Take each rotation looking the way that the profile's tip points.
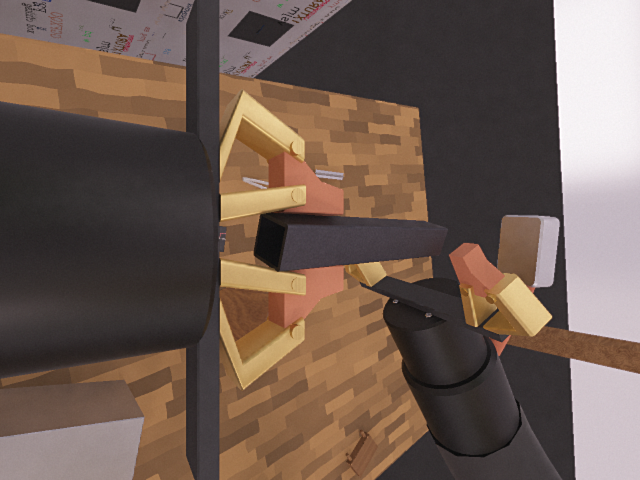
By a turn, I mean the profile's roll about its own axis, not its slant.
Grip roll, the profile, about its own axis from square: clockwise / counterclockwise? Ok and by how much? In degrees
clockwise, 19 degrees
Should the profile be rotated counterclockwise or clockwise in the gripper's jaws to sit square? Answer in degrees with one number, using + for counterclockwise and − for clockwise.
19
